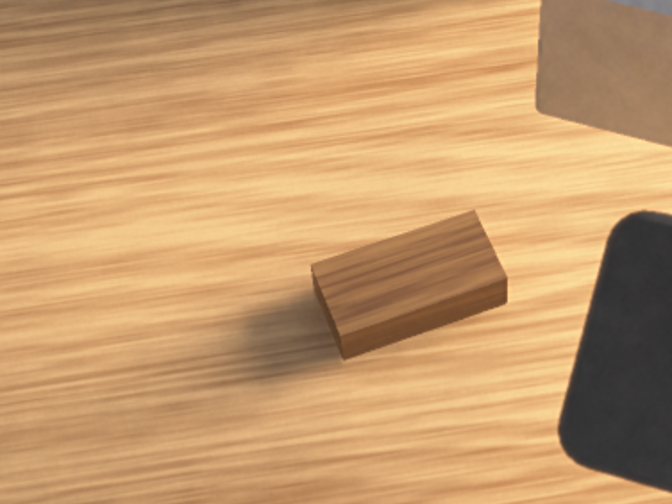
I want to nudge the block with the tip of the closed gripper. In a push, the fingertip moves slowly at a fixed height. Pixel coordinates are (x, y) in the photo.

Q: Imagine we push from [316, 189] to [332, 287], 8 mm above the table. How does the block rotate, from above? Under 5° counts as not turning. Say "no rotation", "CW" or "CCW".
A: CCW
